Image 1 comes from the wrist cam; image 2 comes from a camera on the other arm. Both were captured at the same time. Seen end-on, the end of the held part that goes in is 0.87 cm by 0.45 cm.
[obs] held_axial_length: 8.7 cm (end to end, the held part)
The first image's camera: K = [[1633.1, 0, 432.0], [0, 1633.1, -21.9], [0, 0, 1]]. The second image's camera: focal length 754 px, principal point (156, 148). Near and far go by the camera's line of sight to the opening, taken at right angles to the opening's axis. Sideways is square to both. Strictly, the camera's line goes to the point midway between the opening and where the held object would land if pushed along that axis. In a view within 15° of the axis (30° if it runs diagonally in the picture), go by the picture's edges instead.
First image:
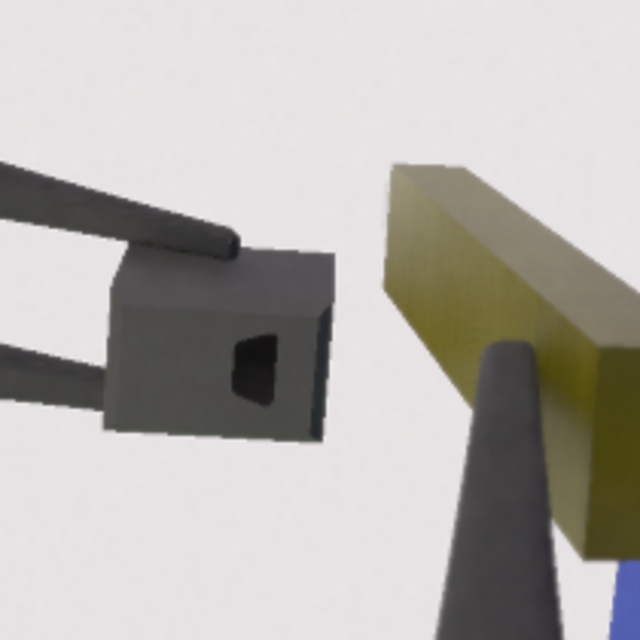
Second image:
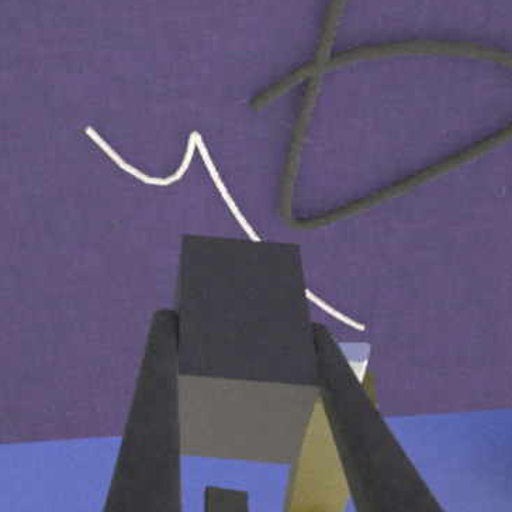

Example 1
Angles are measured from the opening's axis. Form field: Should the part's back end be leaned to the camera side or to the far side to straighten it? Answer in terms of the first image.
The back end should be leaned 6° to the far side.
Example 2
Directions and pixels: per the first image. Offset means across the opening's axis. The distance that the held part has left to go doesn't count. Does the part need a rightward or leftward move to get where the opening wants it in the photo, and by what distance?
Leftward, 17 mm
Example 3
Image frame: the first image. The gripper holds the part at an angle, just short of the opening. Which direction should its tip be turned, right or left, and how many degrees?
Right, 8 degrees
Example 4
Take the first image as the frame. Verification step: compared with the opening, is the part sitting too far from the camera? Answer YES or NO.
NO
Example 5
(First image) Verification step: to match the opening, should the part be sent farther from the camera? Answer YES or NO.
YES
